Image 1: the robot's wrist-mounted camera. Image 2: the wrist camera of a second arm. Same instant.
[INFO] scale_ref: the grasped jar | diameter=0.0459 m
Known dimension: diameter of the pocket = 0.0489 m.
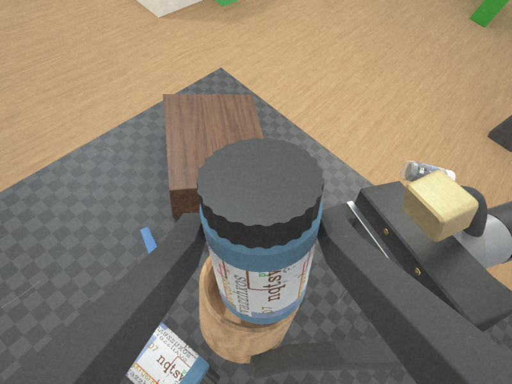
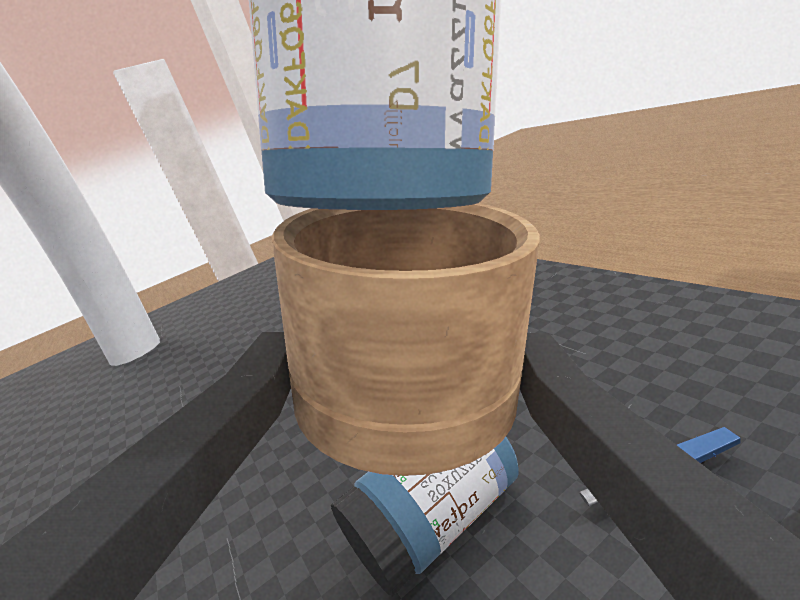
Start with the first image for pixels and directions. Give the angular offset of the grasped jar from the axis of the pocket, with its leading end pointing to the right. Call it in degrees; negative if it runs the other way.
+8

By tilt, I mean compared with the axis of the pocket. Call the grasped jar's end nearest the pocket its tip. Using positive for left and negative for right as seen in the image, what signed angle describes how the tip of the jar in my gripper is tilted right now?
-8°

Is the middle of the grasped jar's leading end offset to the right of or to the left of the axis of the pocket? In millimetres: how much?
6 mm right

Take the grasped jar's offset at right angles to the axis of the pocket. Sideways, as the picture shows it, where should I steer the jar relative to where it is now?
Further left

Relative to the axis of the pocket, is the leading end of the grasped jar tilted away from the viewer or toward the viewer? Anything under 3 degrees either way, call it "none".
away

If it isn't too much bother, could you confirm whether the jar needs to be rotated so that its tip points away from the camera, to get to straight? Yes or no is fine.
No

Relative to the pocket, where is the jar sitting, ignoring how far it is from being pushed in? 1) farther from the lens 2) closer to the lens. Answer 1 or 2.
2

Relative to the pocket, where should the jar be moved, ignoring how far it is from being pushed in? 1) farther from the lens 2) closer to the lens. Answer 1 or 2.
1
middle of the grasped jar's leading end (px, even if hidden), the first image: [262, 281]
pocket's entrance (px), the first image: [251, 279]
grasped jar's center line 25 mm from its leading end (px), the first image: [261, 256]
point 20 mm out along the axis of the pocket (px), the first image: [256, 259]
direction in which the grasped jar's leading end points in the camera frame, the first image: [0.03, 0.69, 0.72]
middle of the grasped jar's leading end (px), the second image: [379, 200]
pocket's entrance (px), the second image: [405, 226]
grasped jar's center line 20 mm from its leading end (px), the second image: [377, 97]
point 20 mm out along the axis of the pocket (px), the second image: [405, 130]
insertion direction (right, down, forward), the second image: [0.00, 0.90, 0.43]
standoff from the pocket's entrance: 6 mm
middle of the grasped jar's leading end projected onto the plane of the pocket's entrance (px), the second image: [379, 230]
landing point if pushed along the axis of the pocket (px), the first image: [260, 287]

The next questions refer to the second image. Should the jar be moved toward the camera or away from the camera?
away from the camera

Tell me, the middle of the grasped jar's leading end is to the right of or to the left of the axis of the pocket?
left

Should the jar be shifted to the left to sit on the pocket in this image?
No

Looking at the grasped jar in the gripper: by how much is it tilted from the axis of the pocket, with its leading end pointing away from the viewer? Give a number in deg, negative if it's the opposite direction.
-9

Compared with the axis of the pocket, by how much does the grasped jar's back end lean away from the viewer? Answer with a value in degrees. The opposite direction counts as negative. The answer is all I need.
+9
